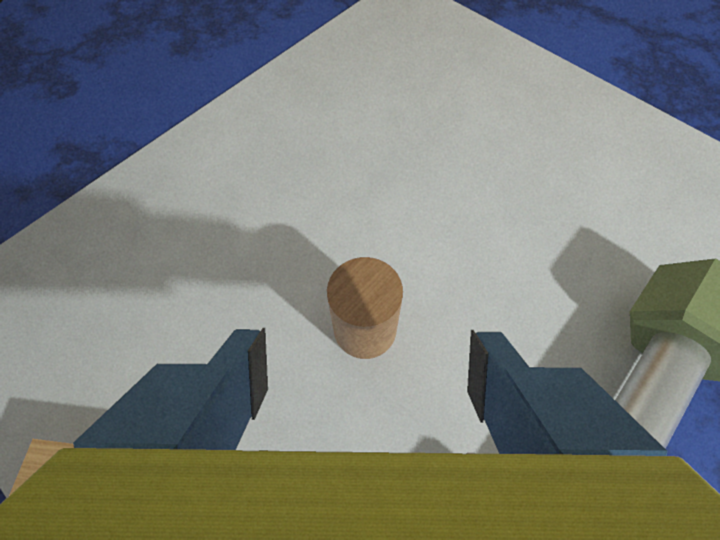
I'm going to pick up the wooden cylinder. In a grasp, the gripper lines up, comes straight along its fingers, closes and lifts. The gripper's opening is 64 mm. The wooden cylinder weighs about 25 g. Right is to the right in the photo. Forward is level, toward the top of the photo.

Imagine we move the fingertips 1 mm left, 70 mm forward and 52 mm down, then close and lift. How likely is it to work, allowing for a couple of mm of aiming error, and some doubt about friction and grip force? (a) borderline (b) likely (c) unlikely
a

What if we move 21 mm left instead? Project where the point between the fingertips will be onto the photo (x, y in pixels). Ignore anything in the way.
(302, 360)

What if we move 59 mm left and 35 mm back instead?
(161, 480)

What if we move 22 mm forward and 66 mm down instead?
(366, 352)

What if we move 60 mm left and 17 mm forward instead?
(188, 312)
